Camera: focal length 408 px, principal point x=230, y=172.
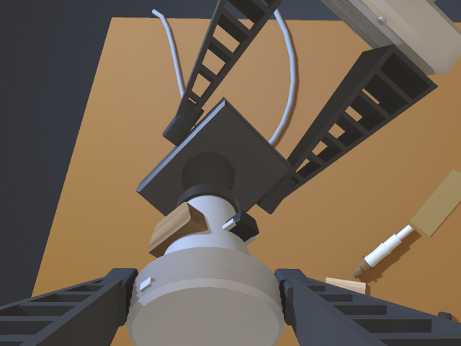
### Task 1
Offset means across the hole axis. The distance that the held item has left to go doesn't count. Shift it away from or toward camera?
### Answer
Toward

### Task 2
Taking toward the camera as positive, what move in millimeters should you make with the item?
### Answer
3.3 mm

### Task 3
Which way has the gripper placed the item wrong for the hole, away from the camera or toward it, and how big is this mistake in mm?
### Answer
Away from the camera, 3.3 mm.

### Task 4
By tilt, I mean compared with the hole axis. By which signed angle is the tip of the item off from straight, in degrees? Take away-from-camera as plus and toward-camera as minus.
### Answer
-21°

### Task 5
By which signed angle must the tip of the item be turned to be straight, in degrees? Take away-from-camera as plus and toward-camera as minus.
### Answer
+21°

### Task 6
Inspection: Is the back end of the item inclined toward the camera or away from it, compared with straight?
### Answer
The back end is inclined 21° away from the camera.
